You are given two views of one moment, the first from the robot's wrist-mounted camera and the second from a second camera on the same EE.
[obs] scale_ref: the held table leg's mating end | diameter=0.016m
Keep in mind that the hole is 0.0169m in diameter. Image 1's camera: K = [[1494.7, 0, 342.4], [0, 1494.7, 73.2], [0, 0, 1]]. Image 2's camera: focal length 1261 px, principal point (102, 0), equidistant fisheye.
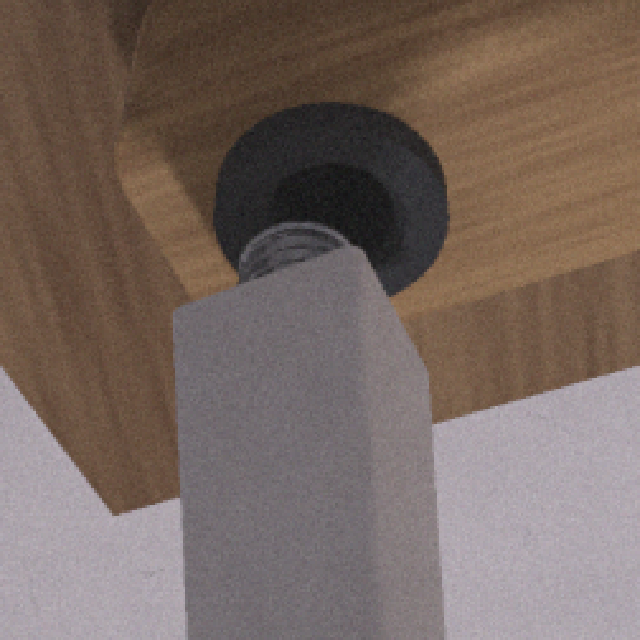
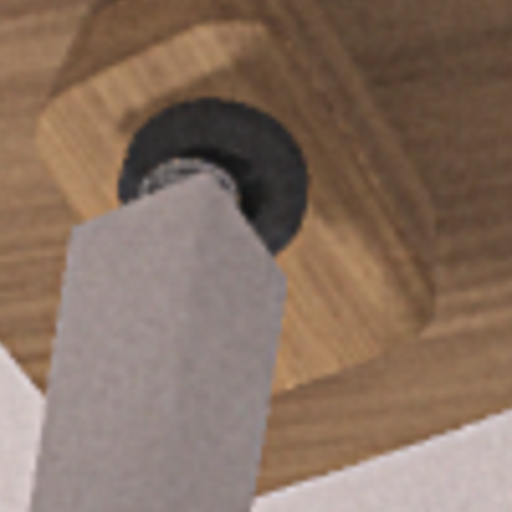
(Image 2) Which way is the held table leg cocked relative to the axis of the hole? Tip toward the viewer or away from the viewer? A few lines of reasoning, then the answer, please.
Tip at (189, 196)
50 mm back along its center line: (152, 435)
If it were straight, that would be at (142, 418)
The difference has a component of 15.1 px away from the viewer
At about 5.54 px/mm, that's 15.1 / 5.54 = 2.7 mm
Its tail end leans asin(2.7 / 50) = 3° that way, so its tip points toward the viewer
Answer: toward
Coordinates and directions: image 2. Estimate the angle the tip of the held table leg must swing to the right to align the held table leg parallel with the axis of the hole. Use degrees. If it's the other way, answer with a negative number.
2
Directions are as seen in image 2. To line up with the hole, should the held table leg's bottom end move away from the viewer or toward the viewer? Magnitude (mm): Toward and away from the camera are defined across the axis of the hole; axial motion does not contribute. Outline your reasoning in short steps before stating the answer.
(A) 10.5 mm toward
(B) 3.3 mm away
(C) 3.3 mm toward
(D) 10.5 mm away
Image 2: tip at (189, 196), hole at (212, 197)
Image 1: tip at (298, 265), hole at (331, 221)
Let g be the gap along the axis, d the offset away from image 2's camera, and s the offset to the right in image 2
s ≈ -3.6 mm
In image 2 it looks 0.5 mm out along the axis: 0.57 g + 0.82 d + 0.01 s = 0.5
In image 1 it looks -4.2 mm across the axis (right is positive): 0.96 d + 0.28 s = -4.2
Solving: g = 5.7 mm, d = -3.3 mm
Answer: B
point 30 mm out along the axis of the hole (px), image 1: (329, 389)
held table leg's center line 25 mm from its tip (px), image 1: (306, 407)
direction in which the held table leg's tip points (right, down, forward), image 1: [-0.06, -0.54, 0.84]
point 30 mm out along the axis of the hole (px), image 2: (190, 314)
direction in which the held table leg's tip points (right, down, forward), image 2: [0.15, -0.48, 0.87]
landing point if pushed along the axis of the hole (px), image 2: (193, 176)
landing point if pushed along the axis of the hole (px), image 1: (299, 236)
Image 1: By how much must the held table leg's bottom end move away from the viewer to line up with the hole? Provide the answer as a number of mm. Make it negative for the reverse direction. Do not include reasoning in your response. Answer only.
-2.6
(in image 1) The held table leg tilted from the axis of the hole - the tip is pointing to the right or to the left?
left
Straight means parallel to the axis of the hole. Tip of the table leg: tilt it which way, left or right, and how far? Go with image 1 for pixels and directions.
4° to the right
